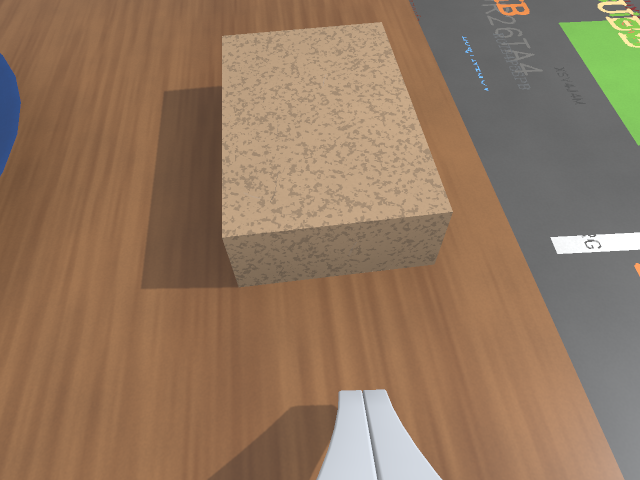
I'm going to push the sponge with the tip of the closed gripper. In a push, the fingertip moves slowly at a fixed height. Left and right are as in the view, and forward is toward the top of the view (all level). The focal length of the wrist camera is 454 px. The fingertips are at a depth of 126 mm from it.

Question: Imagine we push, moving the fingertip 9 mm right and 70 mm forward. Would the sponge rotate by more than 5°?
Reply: Yes.
